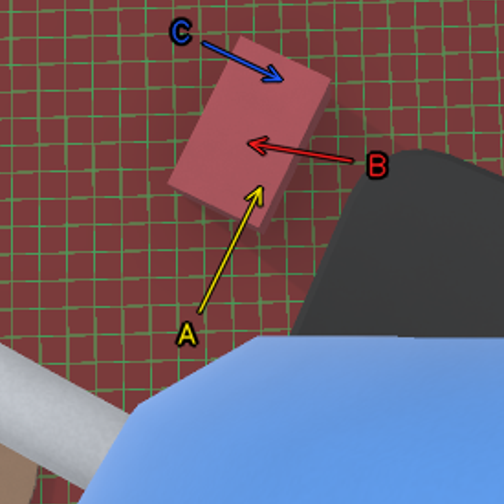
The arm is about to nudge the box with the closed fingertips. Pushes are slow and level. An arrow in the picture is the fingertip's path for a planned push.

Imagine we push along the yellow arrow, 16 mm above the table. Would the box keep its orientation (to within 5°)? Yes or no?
No
